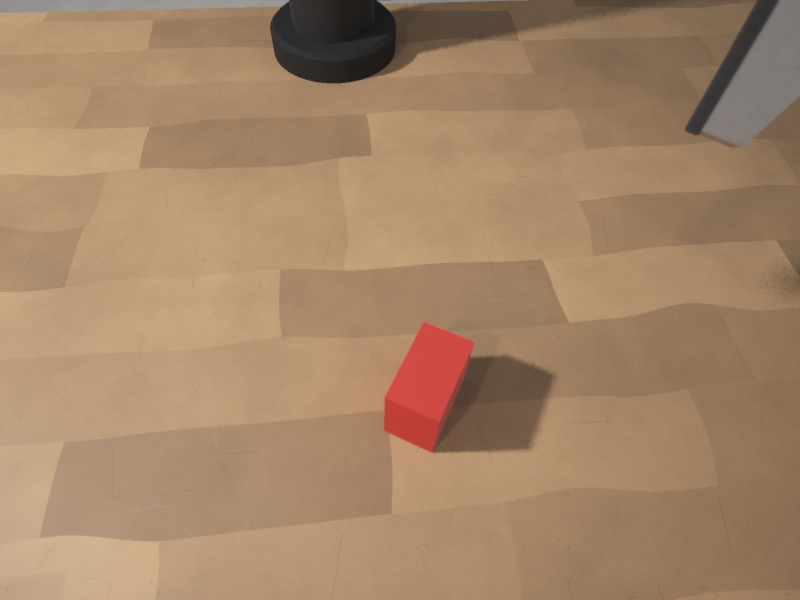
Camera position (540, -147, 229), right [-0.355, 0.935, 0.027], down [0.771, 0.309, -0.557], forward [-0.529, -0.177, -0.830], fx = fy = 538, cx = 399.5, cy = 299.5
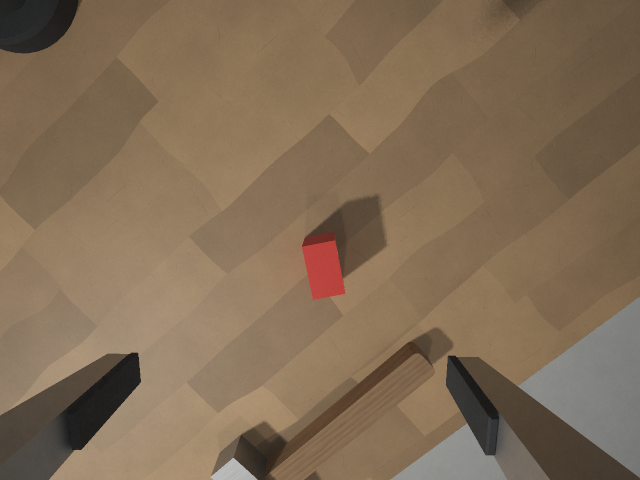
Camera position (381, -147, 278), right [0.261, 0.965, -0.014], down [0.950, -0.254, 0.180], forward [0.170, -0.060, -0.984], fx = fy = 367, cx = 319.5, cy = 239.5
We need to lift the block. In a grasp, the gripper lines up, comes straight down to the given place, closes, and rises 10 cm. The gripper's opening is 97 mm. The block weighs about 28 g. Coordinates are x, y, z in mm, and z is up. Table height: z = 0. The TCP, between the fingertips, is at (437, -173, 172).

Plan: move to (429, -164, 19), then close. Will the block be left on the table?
No
